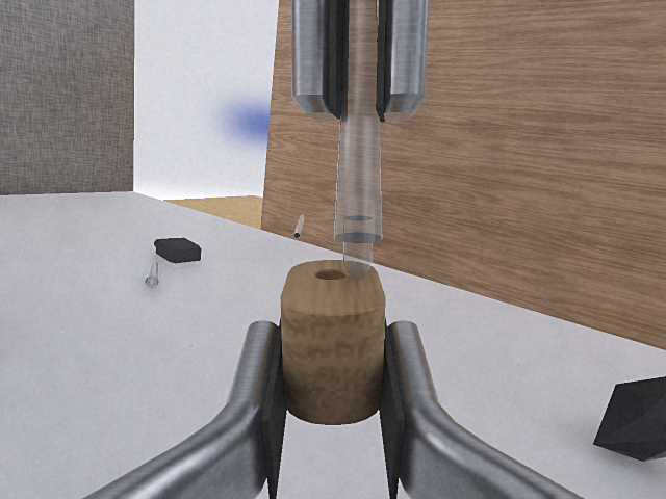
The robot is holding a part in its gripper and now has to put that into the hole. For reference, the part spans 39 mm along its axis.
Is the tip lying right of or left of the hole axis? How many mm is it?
4.2 mm right
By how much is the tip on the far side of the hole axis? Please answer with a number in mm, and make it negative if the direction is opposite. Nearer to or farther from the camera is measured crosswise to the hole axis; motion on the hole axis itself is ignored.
-1.6
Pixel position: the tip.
[357, 277]
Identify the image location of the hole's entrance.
[330, 274]
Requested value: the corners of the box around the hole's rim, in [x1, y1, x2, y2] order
[315, 269, 346, 279]
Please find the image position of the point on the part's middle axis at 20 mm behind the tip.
[359, 145]
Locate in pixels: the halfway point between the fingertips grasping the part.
[359, 116]
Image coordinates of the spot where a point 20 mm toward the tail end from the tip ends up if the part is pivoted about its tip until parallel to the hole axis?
[359, 145]
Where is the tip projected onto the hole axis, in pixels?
[330, 273]
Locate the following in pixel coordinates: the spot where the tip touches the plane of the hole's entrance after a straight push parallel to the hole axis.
[357, 277]
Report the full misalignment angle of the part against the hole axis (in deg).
0
